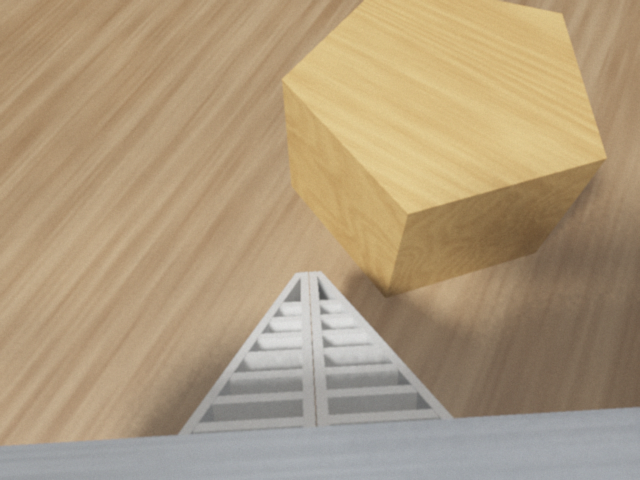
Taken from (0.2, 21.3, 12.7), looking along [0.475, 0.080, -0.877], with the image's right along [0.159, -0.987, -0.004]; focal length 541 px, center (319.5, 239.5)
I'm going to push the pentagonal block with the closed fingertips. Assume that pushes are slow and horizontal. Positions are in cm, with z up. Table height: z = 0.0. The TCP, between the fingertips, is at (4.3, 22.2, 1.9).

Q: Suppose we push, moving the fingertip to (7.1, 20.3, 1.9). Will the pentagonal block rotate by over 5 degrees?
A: Yes

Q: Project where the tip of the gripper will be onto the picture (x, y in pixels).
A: (410, 209)
